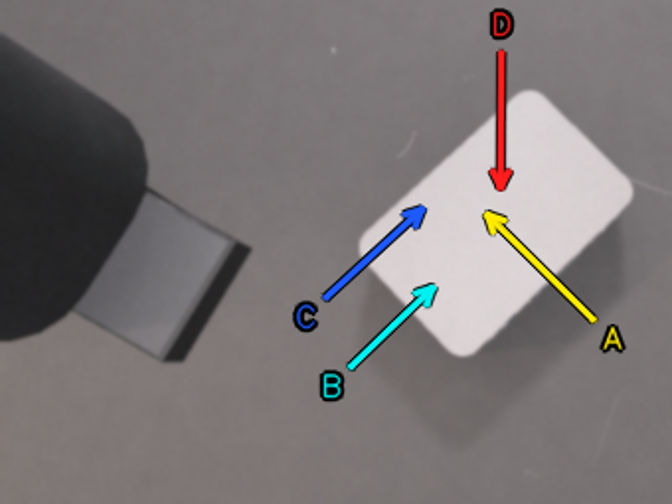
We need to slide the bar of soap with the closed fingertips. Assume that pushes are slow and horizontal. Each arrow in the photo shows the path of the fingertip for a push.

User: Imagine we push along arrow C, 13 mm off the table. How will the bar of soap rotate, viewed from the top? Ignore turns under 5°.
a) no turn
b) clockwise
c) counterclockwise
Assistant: b
